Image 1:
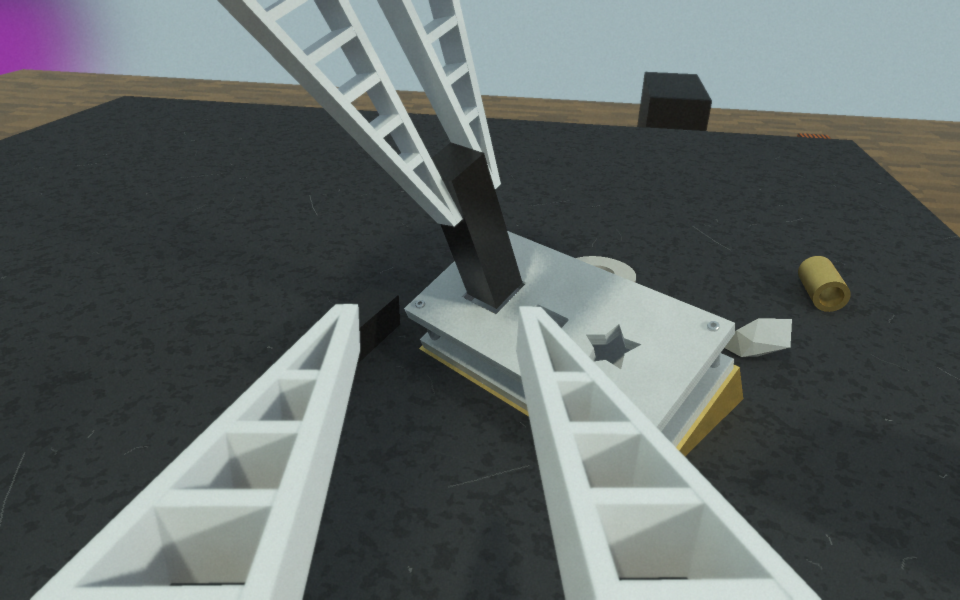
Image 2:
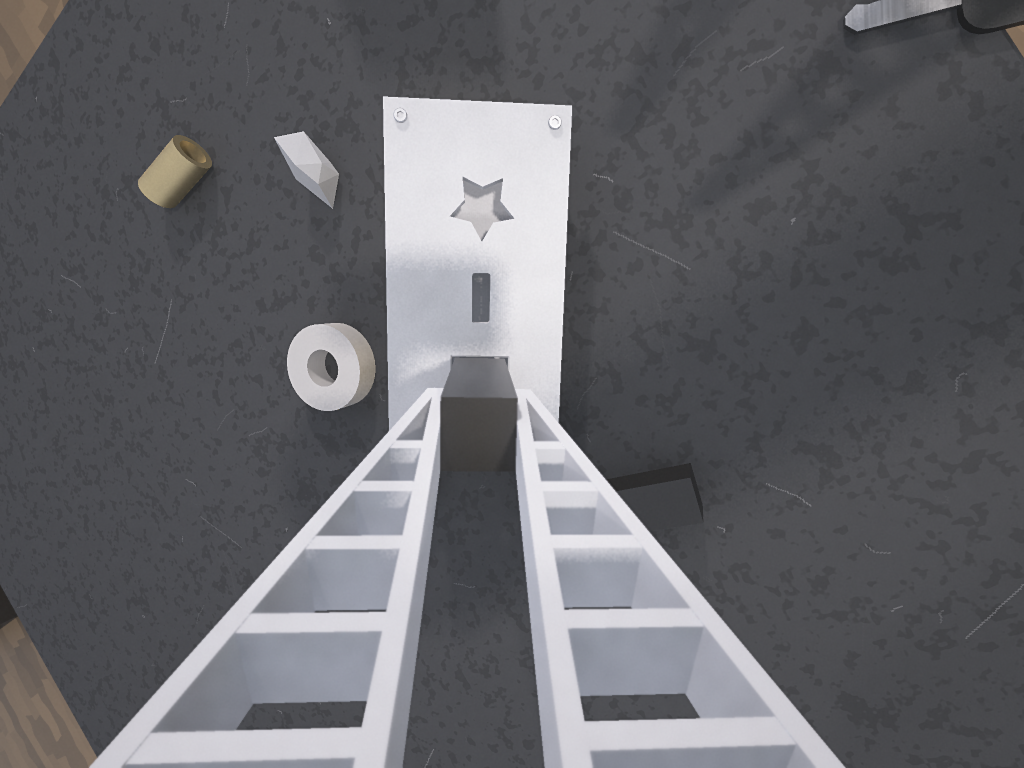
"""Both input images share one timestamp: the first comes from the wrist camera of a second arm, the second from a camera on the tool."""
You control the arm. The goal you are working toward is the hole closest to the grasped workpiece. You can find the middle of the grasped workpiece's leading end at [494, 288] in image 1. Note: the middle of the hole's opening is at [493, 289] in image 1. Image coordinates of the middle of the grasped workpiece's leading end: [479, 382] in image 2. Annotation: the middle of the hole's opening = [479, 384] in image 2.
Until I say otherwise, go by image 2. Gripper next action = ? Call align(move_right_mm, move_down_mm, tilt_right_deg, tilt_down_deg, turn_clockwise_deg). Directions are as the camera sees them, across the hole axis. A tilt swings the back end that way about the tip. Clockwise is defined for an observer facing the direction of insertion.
align(0.0, 1.1, 0, 0, 0)
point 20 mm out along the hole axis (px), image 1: [482, 256]
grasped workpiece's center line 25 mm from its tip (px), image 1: [480, 246]
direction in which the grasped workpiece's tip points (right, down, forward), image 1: [0.25, 0.66, 0.70]
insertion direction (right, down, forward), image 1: [0.25, 0.67, 0.70]
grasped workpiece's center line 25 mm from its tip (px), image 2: [479, 396]
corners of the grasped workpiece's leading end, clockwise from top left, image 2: [455, 357], [504, 358], [503, 406], [454, 406]
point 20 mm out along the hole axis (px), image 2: [479, 396]
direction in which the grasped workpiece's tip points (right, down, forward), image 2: [-0.06, -0.18, 0.98]
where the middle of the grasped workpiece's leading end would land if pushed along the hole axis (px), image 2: [479, 381]
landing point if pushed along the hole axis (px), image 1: [495, 290]
